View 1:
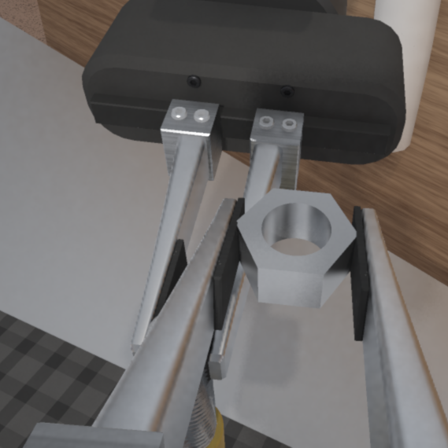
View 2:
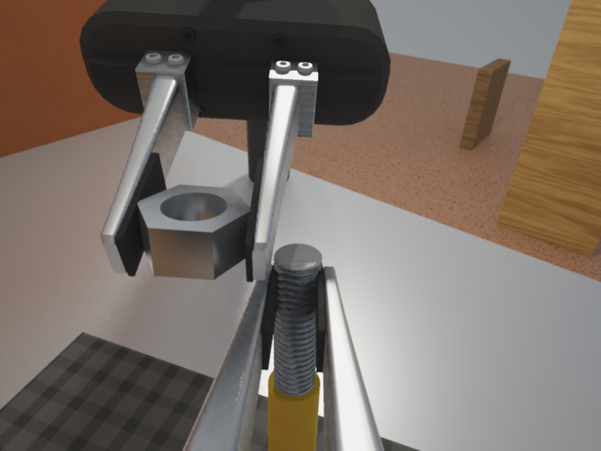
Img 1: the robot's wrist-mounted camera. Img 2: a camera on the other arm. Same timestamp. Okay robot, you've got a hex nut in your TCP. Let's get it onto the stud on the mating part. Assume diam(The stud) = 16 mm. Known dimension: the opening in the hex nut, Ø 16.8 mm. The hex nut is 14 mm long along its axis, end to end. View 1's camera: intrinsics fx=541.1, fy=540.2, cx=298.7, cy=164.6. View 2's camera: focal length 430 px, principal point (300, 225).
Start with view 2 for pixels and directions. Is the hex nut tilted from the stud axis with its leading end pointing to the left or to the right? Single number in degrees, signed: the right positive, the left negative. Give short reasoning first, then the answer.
Leading end at (197, 251)
10 mm back along its center line: (195, 218)
If it were straight, that would be at (193, 218)
The difference has a component of 1.1 px to the right
At about 3.94 px/mm, that's 1.1 / 3.94 = 0.3 mm
Its back end leans asin(0.3 / 10) = 2° that way, so its leading end points to the left
Answer: -2

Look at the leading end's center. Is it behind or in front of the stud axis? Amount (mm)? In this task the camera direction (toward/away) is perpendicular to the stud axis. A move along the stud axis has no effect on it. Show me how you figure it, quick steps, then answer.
View 2: leading end at (197, 251), stud at (298, 255)
View 1: leading end at (294, 263), stud at (176, 333)
Let g be the gap along the axis, d the offset away from view 2's camera, and s the offset to the right in view 2
s ≈ -29.2 mm
In view 2 it looks 0.2 mm out along the axis: 0.85 g + 0.53 d + 0.07 s = 0.2
In view 1 it looks 10.5 mm out along the axis: 0.52 g - 0.83 d + 0.21 s = 10.5
Solving: g = 10.9 mm, d = -13.2 mm
Answer: in front, 13.2 mm

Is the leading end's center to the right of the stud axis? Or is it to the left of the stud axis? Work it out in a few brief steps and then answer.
Leading end at (197, 251), stud at (298, 255)
Gap along the axis ≈ 10.8 mm
Pushed straight on, it lands at (200, 283)
Its miss has a component of 98.2 px to the left
Scale that way ≈ 3.36 px/mm
Offset = 98.2 / 3.36 = 29.2 mm
Answer: left
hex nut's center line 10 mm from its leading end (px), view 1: (296, 237)
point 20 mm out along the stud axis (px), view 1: (169, 285)
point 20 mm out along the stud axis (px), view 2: (300, 197)
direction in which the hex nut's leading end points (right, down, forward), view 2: [-0.06, 0.88, 0.47]
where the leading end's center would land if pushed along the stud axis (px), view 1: (292, 288)
